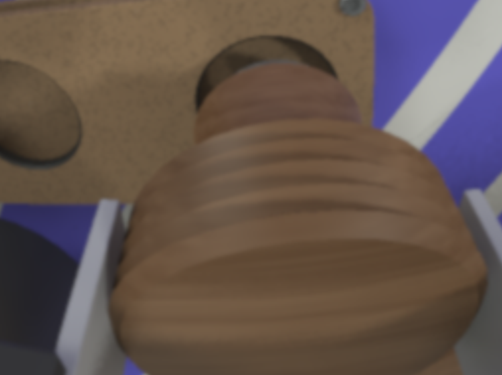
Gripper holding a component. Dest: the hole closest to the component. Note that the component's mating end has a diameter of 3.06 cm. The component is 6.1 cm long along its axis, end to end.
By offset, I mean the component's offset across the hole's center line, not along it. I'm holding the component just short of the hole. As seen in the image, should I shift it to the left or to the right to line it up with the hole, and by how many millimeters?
To the left, 1.4 mm
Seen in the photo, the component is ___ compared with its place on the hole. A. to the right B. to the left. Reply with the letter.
A
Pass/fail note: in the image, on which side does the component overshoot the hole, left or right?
Right
